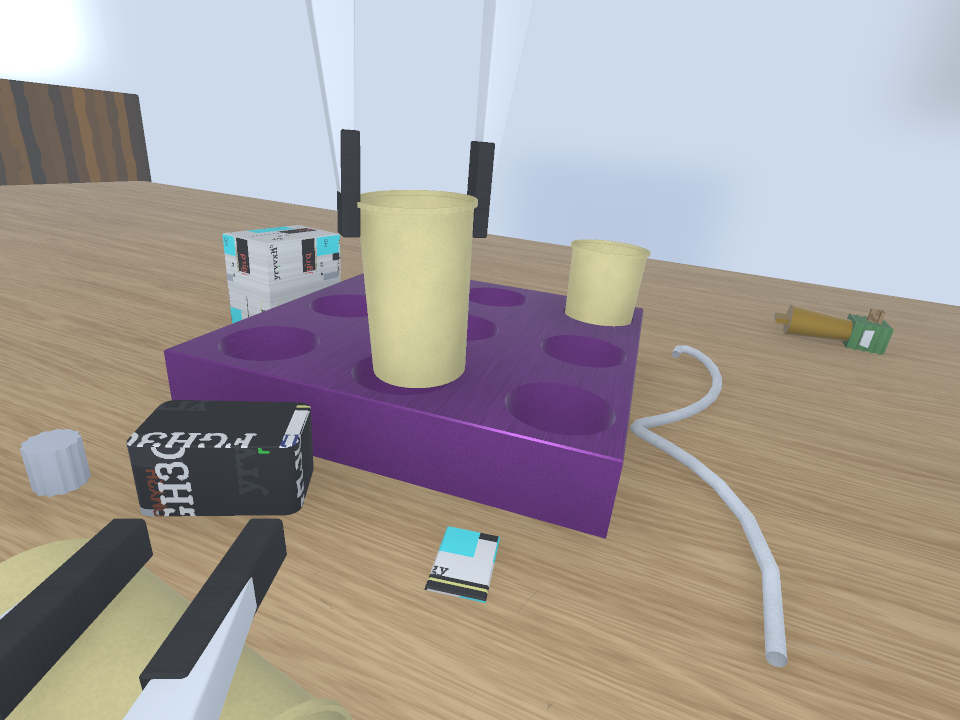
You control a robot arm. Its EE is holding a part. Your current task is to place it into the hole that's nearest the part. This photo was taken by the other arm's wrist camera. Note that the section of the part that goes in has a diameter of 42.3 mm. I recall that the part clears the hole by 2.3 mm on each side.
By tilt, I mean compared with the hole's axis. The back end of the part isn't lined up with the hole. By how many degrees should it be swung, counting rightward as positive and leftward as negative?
+3°
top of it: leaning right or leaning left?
left
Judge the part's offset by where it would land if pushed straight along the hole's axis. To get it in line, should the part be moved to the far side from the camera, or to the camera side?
To the camera side, 2 mm.
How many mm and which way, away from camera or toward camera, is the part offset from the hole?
2 mm away from the camera.
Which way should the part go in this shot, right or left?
It should go left.
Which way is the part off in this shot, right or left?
It's off to the right.
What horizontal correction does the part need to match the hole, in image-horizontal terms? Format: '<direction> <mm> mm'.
left 7 mm
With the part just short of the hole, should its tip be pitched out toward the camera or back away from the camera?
Out toward the camera
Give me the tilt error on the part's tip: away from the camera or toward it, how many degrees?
Away from the camera, 2°
